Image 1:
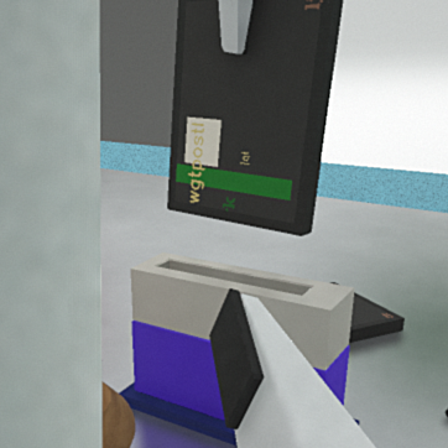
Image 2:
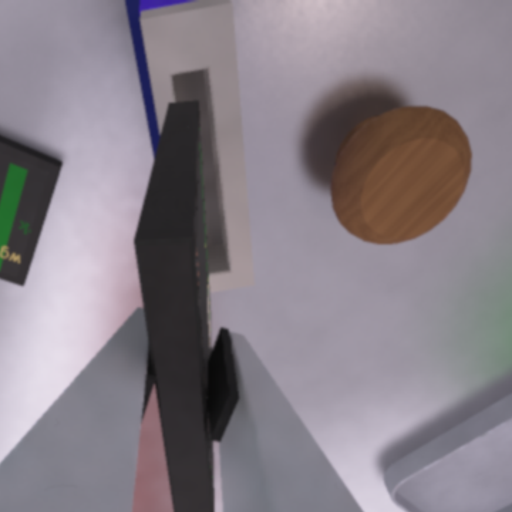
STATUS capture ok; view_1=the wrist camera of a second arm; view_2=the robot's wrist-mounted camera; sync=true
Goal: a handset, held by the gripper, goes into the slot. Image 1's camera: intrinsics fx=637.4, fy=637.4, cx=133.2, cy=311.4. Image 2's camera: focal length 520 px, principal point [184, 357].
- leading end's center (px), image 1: [234, 221]
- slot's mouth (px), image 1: [229, 275]
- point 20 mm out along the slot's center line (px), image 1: [230, 233]
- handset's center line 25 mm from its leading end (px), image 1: [239, 165]
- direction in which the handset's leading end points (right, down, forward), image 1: [-0.03, 0.93, 0.36]
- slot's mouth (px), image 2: [204, 184]
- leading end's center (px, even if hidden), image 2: [192, 218]
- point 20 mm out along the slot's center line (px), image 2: [209, 206]
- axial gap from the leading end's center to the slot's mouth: 24.1 mm
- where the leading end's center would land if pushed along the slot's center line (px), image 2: [187, 191]
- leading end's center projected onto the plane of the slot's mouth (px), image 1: [233, 270]
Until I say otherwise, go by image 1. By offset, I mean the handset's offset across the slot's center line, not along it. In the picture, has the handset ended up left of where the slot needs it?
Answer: No
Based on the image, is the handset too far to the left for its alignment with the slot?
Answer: No
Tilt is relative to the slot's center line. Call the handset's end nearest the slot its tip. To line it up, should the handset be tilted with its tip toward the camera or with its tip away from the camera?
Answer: Tilt it 3° with its tip away from the camera.
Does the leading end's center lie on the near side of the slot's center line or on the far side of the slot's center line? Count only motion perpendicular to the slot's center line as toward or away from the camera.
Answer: far side
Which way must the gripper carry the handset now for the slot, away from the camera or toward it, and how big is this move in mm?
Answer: Toward the camera, 6.3 mm.
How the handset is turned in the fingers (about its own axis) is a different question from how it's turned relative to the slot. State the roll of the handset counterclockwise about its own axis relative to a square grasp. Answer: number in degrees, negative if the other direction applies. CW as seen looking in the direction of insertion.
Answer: 21
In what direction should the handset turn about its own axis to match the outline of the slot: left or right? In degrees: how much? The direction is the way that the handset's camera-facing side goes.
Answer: 4° right
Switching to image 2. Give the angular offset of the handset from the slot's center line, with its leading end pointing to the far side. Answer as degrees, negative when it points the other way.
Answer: 2
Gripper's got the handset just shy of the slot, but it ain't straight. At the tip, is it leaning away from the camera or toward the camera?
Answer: Away
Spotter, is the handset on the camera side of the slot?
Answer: No
